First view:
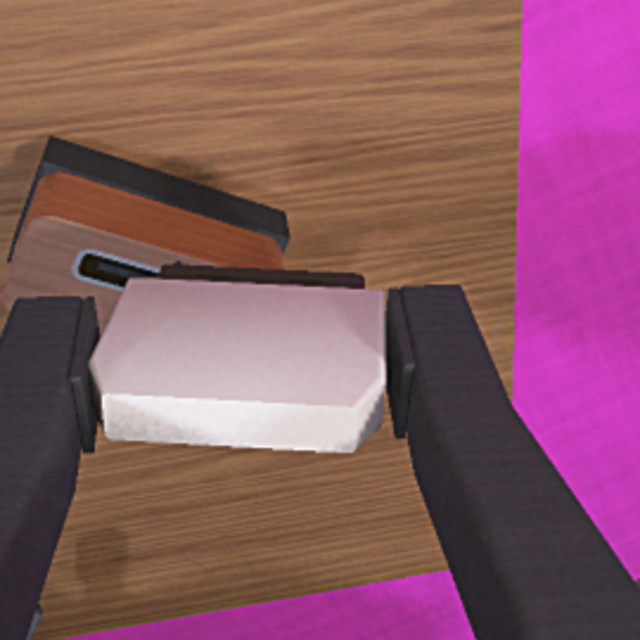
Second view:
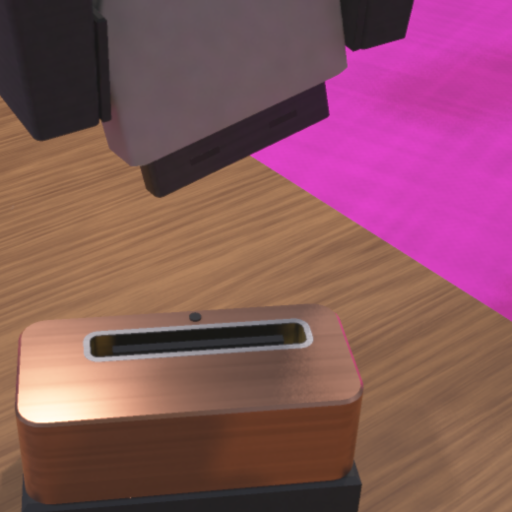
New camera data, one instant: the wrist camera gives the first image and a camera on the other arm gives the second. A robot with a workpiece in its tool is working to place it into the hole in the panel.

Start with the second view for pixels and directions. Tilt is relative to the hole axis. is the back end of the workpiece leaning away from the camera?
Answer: no
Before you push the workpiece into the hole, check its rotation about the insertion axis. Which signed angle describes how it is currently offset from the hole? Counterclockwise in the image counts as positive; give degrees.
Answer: +24°
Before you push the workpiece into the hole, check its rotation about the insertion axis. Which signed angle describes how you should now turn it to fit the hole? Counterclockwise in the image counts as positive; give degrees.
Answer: -24°
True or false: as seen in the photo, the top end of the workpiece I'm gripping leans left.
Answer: True
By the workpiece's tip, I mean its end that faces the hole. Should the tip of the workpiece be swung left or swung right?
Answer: It should be swung left.
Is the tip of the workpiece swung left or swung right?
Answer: It's swung right.
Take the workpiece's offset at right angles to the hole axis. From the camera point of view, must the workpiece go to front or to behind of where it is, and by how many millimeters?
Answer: To front, 22.4 mm
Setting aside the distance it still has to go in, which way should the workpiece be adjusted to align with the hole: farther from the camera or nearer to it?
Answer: Nearer
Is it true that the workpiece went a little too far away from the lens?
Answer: Yes
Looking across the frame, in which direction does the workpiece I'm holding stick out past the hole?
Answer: To the right.
